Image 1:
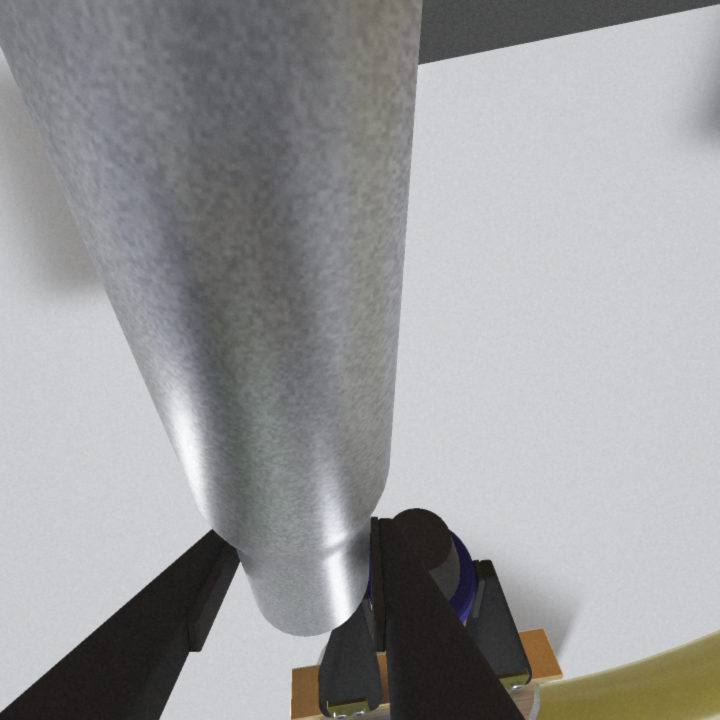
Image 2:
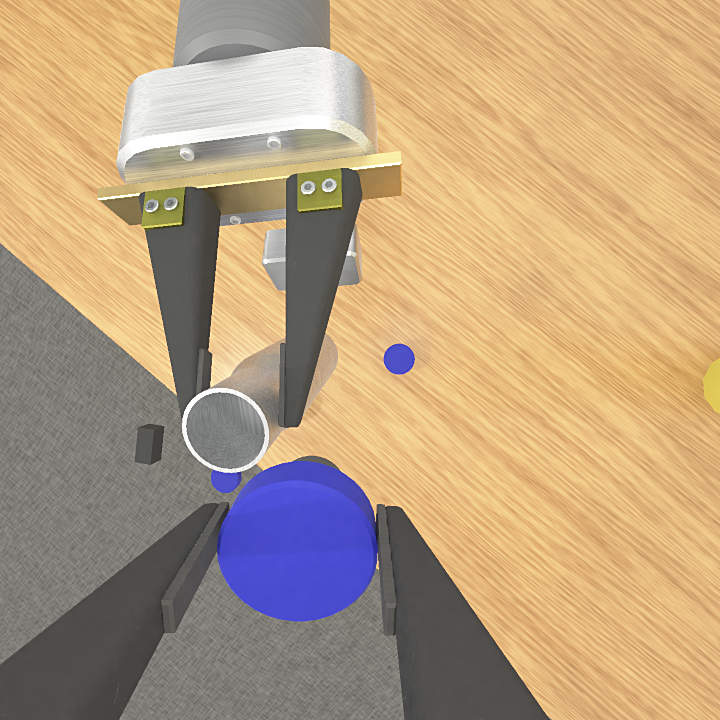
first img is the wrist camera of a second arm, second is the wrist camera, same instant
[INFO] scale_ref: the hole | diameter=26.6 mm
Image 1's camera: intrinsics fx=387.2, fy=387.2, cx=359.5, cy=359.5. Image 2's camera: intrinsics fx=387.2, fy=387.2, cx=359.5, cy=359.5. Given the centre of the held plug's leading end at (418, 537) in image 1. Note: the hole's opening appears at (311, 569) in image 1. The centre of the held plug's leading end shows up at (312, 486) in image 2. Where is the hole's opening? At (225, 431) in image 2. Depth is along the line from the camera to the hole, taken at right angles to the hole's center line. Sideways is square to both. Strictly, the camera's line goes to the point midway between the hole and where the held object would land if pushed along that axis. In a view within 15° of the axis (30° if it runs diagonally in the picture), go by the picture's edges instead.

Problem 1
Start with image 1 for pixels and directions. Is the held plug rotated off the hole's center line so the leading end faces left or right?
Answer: left
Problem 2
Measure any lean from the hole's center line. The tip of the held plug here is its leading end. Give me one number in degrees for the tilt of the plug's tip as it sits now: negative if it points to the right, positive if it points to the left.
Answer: +6°
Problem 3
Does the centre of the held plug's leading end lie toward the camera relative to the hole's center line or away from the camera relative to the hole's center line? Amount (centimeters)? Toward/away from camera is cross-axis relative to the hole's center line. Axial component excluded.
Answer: 1.57 cm away
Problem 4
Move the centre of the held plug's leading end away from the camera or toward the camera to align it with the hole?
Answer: toward
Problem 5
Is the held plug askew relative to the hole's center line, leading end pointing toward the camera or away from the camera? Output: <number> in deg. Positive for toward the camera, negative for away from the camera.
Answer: 1
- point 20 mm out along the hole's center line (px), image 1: (316, 603)
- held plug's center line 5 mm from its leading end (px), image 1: (418, 546)
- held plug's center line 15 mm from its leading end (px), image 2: (305, 517)
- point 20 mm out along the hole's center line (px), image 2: (193, 459)
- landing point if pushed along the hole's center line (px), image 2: (319, 468)
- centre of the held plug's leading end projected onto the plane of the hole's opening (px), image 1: (421, 517)
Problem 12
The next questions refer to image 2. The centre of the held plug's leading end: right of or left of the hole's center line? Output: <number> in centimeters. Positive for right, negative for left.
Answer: 3.19
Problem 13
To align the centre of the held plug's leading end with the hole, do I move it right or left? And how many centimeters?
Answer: 3.19 cm left
